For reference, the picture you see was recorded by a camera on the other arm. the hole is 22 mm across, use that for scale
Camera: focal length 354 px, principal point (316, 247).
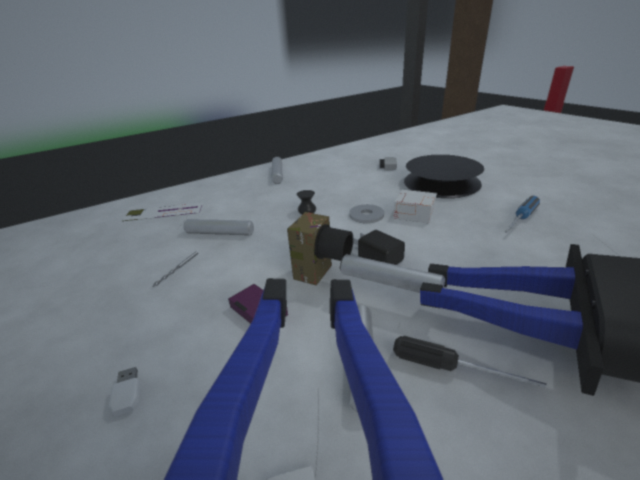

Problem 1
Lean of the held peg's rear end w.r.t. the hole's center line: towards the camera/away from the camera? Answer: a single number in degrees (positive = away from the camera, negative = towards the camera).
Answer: 0
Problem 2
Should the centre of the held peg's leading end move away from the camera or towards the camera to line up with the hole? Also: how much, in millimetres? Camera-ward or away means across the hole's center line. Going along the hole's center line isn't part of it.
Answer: Unclear from this view: somewhere between 3.0 mm away and 14.0 mm away. A closer look or another angle would help.
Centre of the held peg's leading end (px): (342, 263)
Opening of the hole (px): (347, 246)
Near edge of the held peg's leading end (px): (340, 263)
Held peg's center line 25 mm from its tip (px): (370, 270)
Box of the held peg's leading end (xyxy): [339, 256, 345, 271]
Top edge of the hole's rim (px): (350, 234)
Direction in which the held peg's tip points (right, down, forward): [-0.89, -0.19, 0.41]
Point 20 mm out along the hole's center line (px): (369, 251)
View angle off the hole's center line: 71°
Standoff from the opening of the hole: 1.2 mm
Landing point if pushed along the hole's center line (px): (341, 263)
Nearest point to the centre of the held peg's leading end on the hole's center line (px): (349, 246)
